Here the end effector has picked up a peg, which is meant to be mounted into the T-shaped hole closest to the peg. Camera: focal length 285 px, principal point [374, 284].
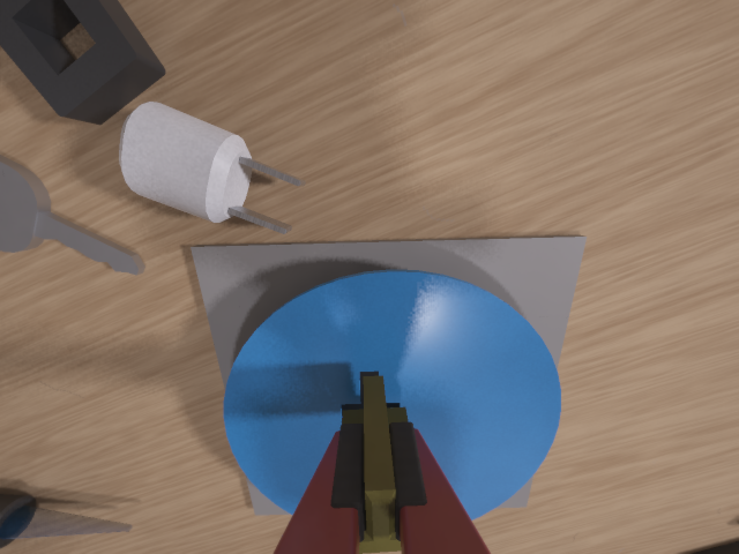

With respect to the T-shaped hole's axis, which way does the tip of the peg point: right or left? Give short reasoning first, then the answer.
Tip at [373, 398]
30 mm back along its center line: [380, 517]
If it were straight, that would be at [375, 511]
The difference has a component of 4.8 px right
At about 5.29 px/mm, that's 4.8 / 5.29 = 0.9 mm
Its back end leans asin(0.9 / 30) = 2° that way, so its tip points left
Answer: Left
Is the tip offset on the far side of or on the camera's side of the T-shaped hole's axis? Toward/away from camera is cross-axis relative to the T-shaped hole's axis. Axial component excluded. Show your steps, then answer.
Tip at [373, 398], T-shaped hole at [369, 397]
Gap along the axis ≈ 4.6 mm
Pushed straight in, it lands at [373, 387]
Its miss has a component of 9.5 px towards the camera
Scale that way ≈ 2.69 px/mm
Offset = 9.5 / 2.69 = 3.5 mm
Answer: Camera's side
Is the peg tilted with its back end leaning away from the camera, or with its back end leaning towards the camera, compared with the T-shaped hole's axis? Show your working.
Tip at [373, 398]
30 mm back along its center line: [380, 517]
If it were straight, that would be at [375, 511]
The difference has a component of 6.6 px away from the camera
At about 3.58 px/mm, that's 6.6 / 3.58 = 1.8 mm
Its back end leans asin(1.8 / 30) = 3° that way, so its tip points towards the camera
Answer: Away
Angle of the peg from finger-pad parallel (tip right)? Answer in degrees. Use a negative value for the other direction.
-2
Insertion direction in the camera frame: [-0.01, -0.33, 0.94]
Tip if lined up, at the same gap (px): [369, 408]
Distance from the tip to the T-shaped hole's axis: 3.7 mm
